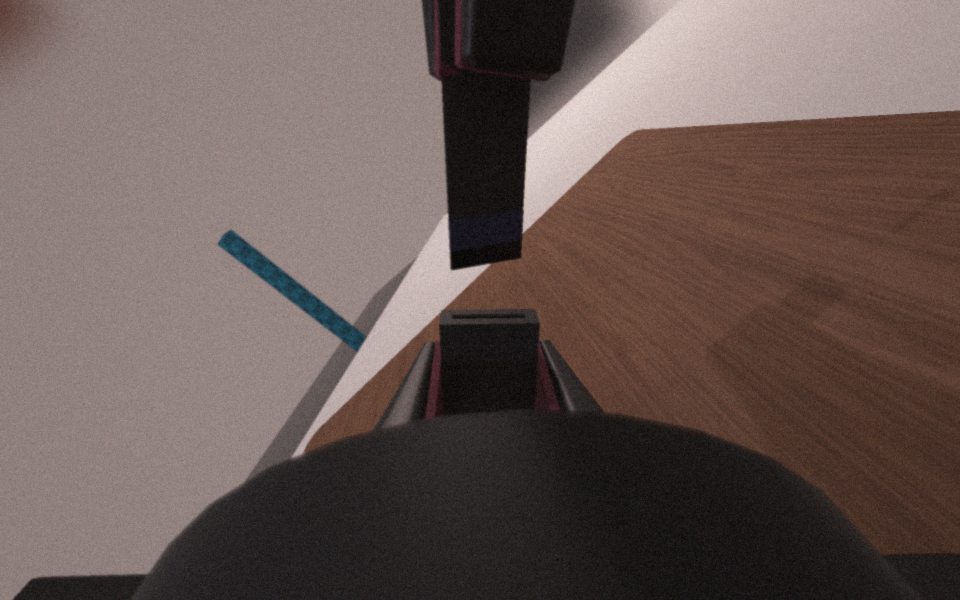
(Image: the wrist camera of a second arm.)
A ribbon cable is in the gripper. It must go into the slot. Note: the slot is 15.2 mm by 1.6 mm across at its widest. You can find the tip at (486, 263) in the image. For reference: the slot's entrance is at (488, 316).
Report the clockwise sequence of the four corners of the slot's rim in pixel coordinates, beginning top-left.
(453, 315), (524, 314), (525, 317), (452, 318)

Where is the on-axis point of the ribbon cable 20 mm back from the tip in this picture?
(487, 157)

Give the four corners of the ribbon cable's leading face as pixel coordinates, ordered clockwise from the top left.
(450, 268), (519, 256), (521, 258), (451, 270)

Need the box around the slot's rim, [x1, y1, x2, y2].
[452, 314, 525, 318]

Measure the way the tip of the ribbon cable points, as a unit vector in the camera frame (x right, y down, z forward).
[0.00, 0.84, 0.55]

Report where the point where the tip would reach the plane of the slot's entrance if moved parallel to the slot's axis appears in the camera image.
(486, 320)

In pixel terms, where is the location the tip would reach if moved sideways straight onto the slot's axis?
(489, 260)

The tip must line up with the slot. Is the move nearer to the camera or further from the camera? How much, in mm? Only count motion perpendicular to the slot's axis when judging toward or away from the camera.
Further, 1.8 mm

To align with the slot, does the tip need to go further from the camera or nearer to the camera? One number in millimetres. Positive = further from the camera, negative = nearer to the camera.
1.8

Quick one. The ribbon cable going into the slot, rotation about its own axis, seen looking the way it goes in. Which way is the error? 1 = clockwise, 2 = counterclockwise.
2

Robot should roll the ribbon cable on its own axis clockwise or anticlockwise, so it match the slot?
clockwise

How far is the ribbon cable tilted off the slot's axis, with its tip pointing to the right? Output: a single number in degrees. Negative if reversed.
-0.1

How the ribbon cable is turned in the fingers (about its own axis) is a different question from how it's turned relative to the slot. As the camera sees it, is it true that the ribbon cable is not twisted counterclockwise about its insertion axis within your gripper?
Yes

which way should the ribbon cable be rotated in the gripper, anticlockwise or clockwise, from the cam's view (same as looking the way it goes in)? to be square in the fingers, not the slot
anticlockwise

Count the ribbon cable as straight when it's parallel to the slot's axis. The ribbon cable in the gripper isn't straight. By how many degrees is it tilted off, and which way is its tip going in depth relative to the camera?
9.5°, tip away from the camera

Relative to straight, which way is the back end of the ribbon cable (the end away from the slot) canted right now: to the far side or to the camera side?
Camera side

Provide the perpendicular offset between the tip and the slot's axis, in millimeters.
1.9 mm
